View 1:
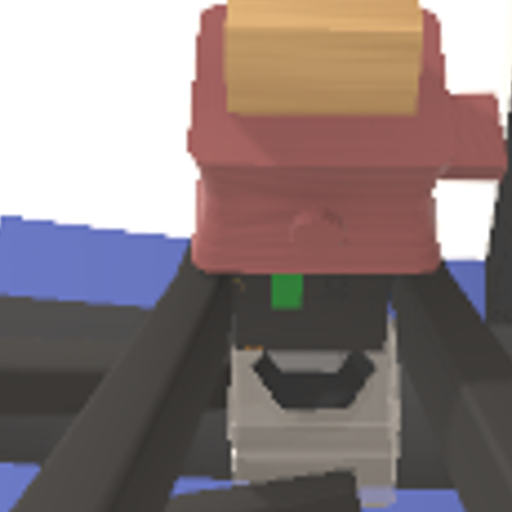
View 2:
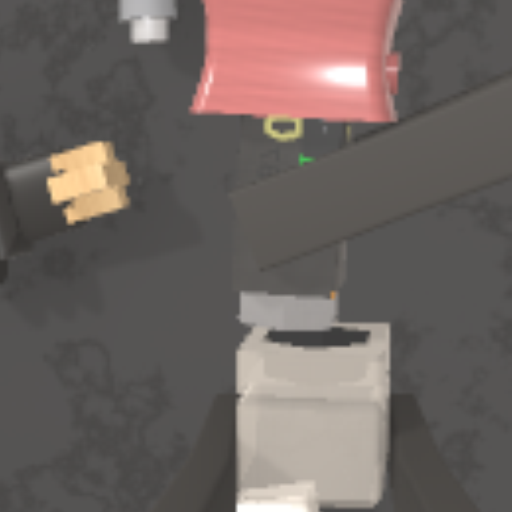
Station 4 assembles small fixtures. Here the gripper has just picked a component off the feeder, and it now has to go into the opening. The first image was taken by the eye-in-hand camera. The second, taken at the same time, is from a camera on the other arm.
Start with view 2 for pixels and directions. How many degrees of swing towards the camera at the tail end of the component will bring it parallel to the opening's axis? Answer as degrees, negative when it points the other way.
+1
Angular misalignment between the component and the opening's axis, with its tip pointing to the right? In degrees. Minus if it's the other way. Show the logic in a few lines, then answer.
Tip at (288, 322)
30 mm back along its center line: (299, 124)
If it were straight, that would be at (291, 124)
The difference has a component of 8.1 px to the right
At about 6.71 px/mm, that's 8.1 / 6.71 = 1.2 mm
Its tail end leans asin(1.2 / 30) = 2° that way, so its tip points to the left
Answer: -2
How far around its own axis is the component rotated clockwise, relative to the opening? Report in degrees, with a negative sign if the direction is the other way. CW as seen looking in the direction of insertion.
0
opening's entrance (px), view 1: (314, 367)
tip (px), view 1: (308, 334)
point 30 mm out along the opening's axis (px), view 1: (315, 224)
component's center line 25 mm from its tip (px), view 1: (314, 221)
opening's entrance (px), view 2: (317, 336)
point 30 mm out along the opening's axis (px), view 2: (320, 139)
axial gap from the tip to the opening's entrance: 2.2 mm
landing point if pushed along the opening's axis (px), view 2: (288, 336)
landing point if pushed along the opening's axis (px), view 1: (308, 344)
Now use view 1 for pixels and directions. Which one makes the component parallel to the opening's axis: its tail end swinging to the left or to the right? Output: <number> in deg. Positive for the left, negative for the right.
+2
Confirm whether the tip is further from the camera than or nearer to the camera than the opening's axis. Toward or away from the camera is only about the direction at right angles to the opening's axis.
further
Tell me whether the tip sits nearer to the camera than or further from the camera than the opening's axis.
further
